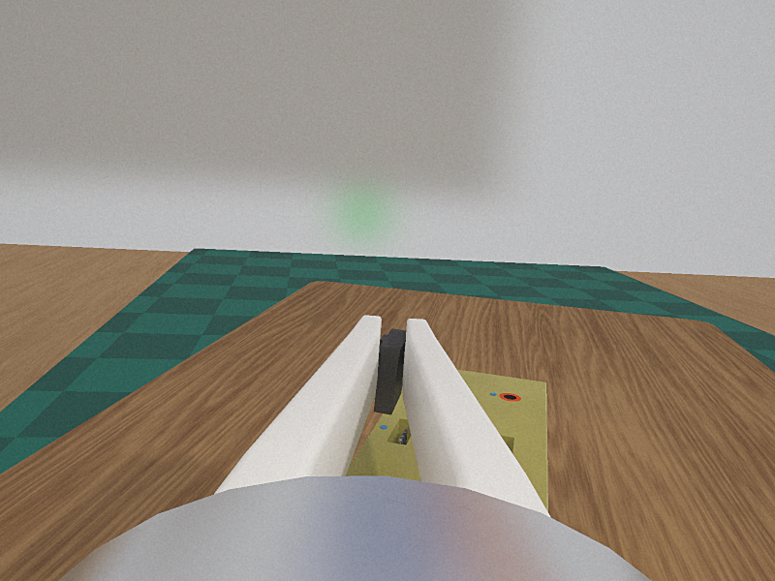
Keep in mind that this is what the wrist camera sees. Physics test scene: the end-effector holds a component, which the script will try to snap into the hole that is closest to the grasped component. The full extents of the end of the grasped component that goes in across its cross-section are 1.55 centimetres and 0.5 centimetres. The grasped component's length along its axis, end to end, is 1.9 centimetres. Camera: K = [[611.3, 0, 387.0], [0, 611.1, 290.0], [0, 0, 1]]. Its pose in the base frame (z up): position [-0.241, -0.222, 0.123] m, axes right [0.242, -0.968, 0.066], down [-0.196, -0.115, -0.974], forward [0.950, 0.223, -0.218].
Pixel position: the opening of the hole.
(402, 431)

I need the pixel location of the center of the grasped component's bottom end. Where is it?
(387, 402)

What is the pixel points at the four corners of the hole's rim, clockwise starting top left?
(399, 418), (417, 421), (406, 445), (386, 441)

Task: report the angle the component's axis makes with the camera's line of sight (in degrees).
66

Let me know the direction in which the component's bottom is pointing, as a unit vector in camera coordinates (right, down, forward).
[-0.11, 0.97, 0.23]

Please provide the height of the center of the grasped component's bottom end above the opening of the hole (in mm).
8.7

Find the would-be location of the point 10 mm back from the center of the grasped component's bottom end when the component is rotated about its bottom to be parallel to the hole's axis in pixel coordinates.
(390, 369)

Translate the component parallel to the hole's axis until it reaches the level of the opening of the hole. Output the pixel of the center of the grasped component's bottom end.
(385, 431)

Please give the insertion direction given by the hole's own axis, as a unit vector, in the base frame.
[0.00, 0.00, -1.00]

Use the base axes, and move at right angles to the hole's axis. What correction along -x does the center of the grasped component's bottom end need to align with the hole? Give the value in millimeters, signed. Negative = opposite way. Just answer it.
-1.9

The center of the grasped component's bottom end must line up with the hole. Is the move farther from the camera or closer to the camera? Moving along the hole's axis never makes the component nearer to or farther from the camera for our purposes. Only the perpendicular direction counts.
Farther

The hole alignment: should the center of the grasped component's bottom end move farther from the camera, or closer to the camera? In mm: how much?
1.0 mm farther

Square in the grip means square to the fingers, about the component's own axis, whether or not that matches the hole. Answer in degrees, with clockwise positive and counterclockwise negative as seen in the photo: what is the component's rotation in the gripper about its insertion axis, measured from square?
+9°

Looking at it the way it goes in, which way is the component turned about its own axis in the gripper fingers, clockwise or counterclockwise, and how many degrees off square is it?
9° clockwise

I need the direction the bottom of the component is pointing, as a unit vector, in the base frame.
[0.01, 0.05, -1.00]

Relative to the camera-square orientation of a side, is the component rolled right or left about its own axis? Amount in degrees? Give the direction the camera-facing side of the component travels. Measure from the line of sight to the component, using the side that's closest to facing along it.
8° left

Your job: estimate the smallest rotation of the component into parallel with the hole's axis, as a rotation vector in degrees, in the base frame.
[-3, 0, 0]

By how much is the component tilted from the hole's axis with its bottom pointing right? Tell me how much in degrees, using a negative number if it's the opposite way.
-3

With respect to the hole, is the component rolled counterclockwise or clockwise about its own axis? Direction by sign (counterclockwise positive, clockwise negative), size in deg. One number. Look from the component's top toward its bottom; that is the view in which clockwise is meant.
3

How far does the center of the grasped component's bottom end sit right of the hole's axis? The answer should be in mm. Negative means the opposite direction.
-4.8

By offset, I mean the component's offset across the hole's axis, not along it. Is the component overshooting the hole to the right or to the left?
left

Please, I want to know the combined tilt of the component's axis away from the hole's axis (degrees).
3
